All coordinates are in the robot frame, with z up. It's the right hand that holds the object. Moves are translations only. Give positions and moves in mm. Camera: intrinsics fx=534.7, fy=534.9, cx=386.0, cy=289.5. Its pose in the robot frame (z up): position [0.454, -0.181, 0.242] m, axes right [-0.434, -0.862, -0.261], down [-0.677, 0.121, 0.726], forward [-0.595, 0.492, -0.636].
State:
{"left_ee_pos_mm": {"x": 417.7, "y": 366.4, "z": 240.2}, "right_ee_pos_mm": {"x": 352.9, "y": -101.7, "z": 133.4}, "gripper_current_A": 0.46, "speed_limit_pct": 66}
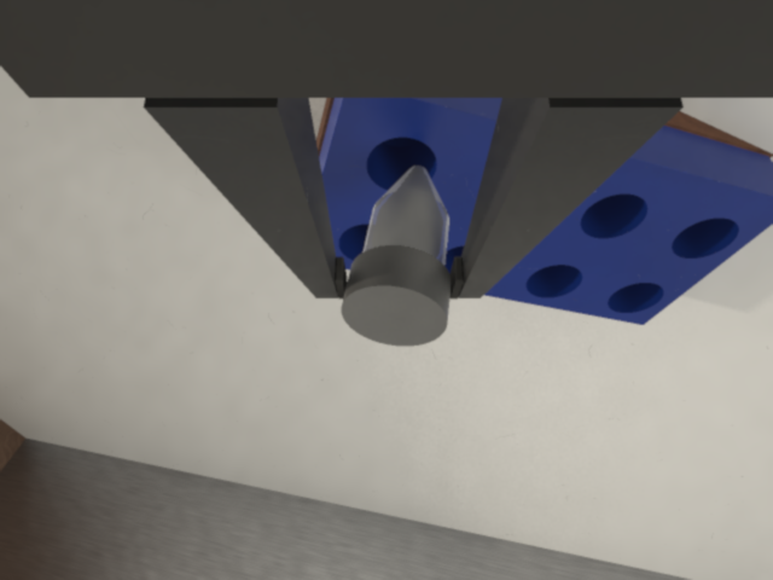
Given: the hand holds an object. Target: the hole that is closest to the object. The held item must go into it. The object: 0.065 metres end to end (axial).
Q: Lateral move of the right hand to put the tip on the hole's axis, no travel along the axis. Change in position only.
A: {"x": -1.2, "y": 7.1, "z": 1.2}
